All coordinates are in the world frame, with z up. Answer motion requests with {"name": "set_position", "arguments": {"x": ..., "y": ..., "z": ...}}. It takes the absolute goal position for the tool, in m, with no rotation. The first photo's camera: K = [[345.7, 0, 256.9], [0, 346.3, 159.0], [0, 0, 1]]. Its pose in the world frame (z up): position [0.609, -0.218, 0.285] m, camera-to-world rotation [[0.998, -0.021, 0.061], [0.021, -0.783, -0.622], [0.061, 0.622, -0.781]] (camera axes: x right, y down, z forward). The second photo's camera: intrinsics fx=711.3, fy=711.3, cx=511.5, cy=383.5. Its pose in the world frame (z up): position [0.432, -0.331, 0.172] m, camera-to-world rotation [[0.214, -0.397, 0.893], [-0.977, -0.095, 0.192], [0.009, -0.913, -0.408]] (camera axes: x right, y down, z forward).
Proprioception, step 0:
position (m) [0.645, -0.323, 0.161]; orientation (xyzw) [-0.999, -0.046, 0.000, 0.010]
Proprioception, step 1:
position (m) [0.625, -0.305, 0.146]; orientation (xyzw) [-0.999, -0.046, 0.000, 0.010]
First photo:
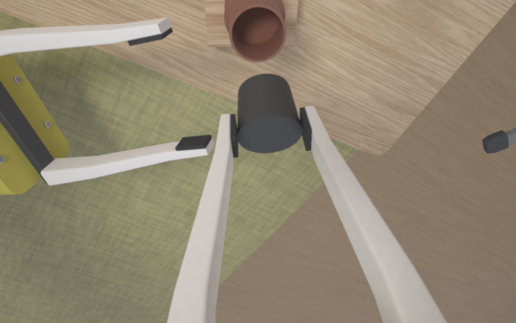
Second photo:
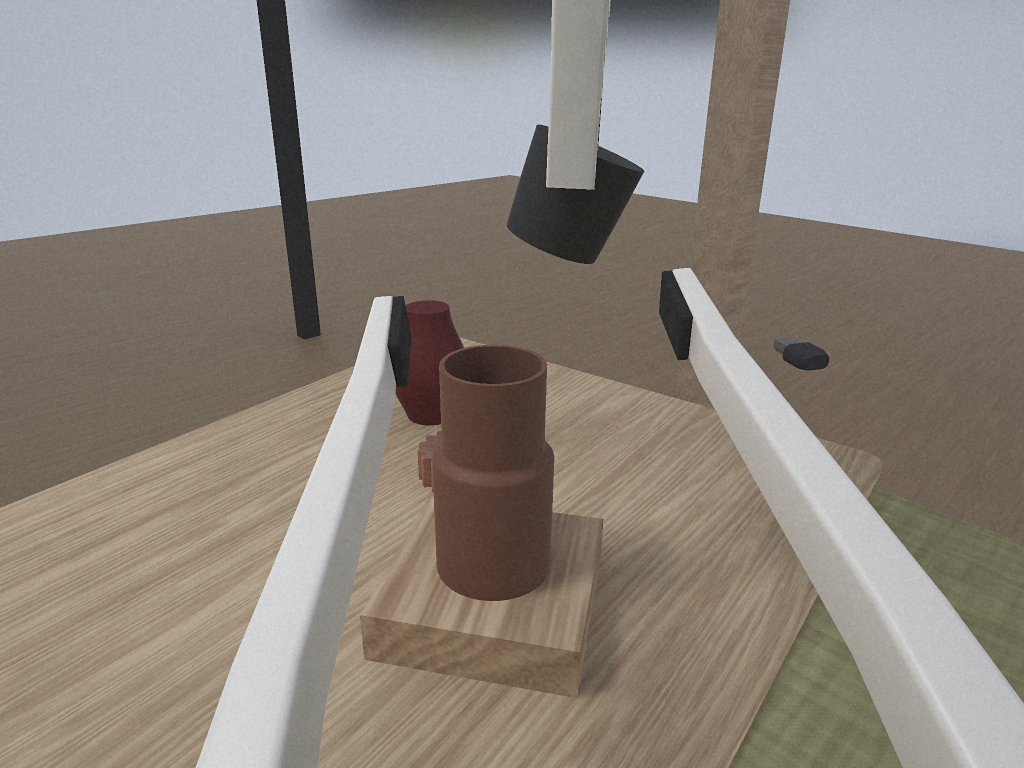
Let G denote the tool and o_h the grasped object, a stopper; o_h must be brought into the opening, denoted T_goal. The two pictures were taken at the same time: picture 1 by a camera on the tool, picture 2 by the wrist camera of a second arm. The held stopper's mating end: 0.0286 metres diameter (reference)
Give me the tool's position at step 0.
[0.645, -0.323, 0.161]
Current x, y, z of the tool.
[0.625, -0.305, 0.146]
